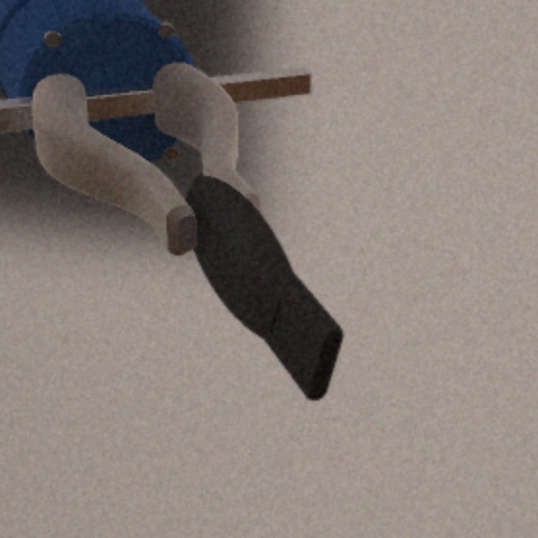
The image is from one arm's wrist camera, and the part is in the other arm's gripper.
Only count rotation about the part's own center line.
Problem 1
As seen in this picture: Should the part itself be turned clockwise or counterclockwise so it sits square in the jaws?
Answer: Counterclockwise
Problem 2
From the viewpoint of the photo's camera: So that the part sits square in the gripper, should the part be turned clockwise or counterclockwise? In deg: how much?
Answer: 13° counterclockwise
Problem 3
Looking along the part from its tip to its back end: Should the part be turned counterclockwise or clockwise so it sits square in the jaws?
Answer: Counterclockwise
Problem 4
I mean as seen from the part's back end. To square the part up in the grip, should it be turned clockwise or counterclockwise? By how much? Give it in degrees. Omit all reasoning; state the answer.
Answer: 13° clockwise
